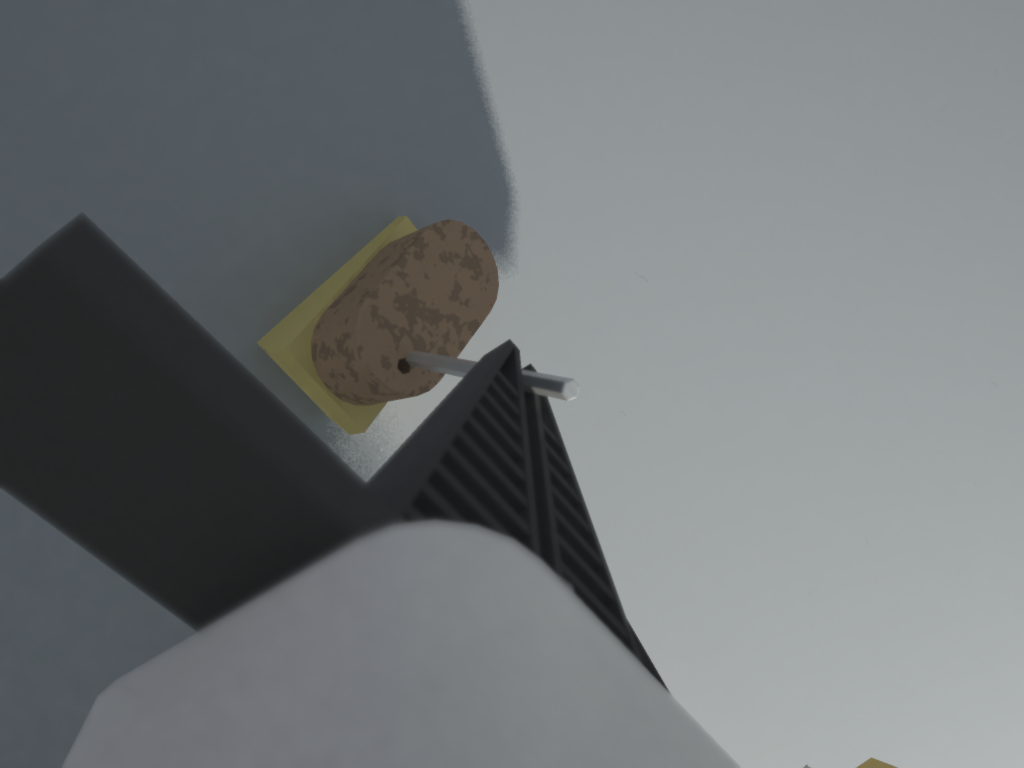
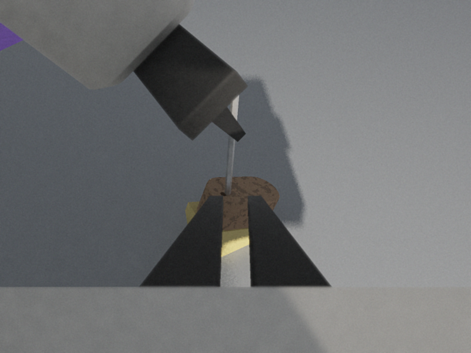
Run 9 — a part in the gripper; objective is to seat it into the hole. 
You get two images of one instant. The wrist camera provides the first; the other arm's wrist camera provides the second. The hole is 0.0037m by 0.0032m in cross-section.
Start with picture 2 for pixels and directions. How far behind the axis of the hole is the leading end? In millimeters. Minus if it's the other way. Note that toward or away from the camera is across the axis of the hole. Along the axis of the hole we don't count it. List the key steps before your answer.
Picture 2: leading end at [227, 193], hole at [223, 194]
Picture 1: leading end at [412, 358], hole at [404, 366]
Let g be the gap along the axis, d the offset away from picture 2's camera, and s the offset to the right in picture 2
s ≈ 2.0 mm
In picture 2 it looks 1.2 mm out along the axis: 0.84 g + 0.54 d = 1.2
In picture 1 it looks -1.1 mm across the axis (down is positive): -0.99 d + 0.16 s = -1.1
Solving: g = 0.5 mm, d = 1.4 mm
Final answer: 1.4
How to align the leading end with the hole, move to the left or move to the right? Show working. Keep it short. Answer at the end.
Leading end at [227, 193], hole at [223, 194]
Gap along the axis ≈ 0.5 mm
Pushed straight in, it lands at [227, 194]
Its miss has a component of 3.8 px to the right
Scale that way ≈ 1.91 px/mm
Offset = 3.8 / 1.91 = 2.0 mm
Final answer: left
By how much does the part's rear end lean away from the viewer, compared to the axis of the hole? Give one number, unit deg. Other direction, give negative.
-13
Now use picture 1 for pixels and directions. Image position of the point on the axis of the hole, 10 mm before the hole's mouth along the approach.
[433, 358]
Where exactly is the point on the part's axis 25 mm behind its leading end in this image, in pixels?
[467, 369]
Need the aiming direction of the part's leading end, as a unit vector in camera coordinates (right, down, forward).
[-0.51, -0.11, 0.86]
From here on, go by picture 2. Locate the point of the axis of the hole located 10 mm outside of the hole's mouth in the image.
[229, 178]
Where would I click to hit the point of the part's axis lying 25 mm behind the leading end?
[230, 155]
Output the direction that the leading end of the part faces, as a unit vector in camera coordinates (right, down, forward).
[-0.07, 0.75, 0.66]
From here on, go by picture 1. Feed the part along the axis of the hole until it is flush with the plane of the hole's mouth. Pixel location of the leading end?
[411, 358]
